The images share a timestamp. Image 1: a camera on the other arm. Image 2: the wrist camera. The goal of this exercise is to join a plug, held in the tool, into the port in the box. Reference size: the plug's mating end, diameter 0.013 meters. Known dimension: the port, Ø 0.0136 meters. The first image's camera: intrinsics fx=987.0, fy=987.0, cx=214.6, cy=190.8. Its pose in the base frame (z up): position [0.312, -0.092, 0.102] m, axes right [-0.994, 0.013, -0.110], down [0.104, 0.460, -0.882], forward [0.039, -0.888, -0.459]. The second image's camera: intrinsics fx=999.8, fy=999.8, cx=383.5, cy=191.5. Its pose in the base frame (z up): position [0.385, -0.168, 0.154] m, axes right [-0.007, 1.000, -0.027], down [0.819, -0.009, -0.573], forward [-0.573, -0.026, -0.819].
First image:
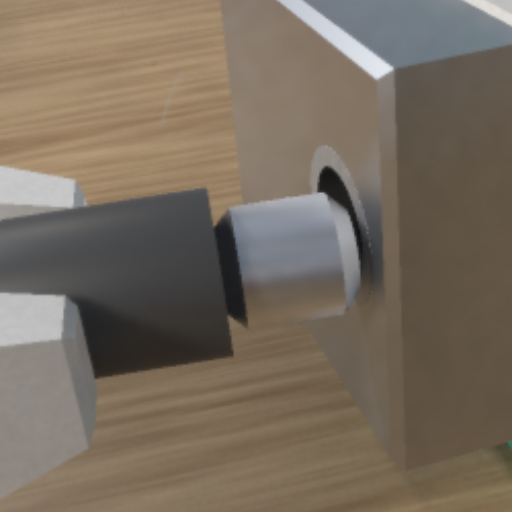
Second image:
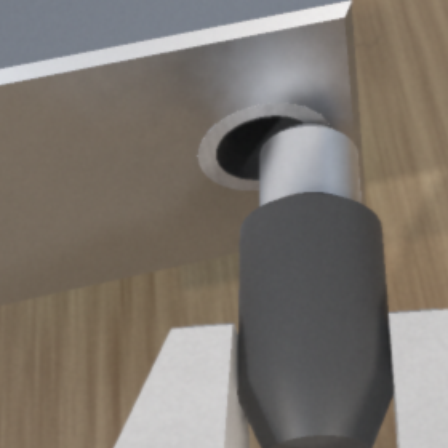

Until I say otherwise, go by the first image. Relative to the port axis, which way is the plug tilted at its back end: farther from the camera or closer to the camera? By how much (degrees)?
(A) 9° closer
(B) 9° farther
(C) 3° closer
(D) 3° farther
B
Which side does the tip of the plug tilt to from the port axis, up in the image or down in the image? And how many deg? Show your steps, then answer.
Tip at [350, 250]
30 mm back along its center line: [69, 295]
If it were straight, that would be at [70, 318]
The difference has a component of 22.3 px up in the image
At about 9.78 px/mm, that's 22.3 / 9.78 = 2.3 mm
Its back end leans asin(2.3 / 30) = 4° that way, so its tip points down in the image
Answer: 4° down
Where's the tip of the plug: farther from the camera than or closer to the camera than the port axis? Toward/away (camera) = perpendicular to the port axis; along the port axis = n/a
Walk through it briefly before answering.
The first image: tip at [350, 250], port at [339, 226]
The second image: tip at [308, 144], port at [266, 148]
Let g be the gap along the axis, d the offset away from the first image's camera, and s the offset downward in the first image
s ≈ 2.8 mm
In the first image it looks -0.5 mm out along the axis: 0.96 g + 0.29 d = -0.5
In the second image it looks 5.7 mm across the axis (right is positive): -0.85 d + 0.52 s = 5.7
Solving: g = 1.0 mm, d = -5.0 mm
Answer: Closer
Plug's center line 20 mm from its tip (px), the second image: [312, 274]
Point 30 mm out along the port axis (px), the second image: [311, 344]
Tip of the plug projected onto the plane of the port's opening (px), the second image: [307, 139]
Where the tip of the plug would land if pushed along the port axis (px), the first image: [359, 248]
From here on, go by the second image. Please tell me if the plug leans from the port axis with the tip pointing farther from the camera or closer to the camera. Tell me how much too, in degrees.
1° closer
